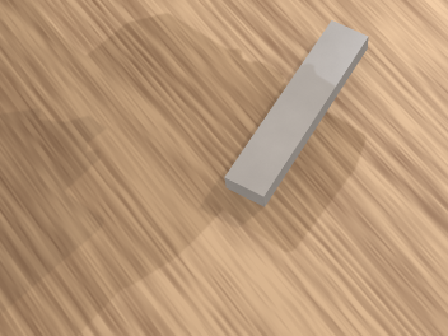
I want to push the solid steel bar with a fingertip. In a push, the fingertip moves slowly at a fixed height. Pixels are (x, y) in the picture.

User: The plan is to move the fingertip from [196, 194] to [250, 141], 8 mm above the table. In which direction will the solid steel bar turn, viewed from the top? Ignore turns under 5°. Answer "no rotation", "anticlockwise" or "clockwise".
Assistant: no rotation
